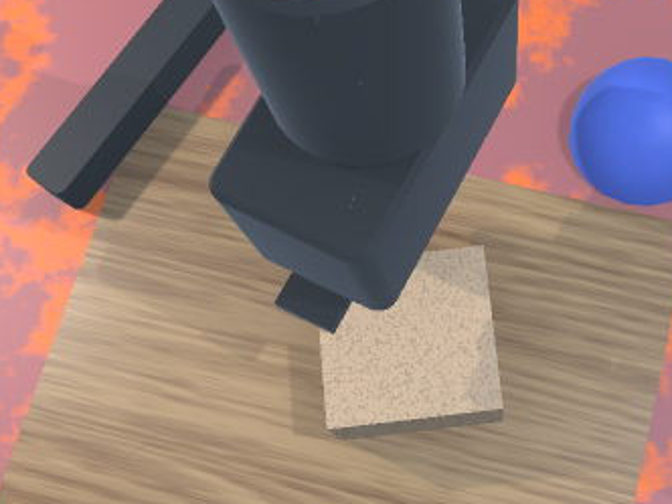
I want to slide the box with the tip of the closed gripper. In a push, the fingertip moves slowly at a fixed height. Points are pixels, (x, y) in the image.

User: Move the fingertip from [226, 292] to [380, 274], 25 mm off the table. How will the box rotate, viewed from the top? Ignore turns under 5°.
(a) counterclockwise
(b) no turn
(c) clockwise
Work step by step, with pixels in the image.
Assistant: In the image, it goes mostly right.
The center of mass is at [411, 345]. Projected to the push's height, it's at [408, 339].
The push's line passes above the center of mass.
Pushing right, above the center of mass, turns it clockwise.
Answer: c
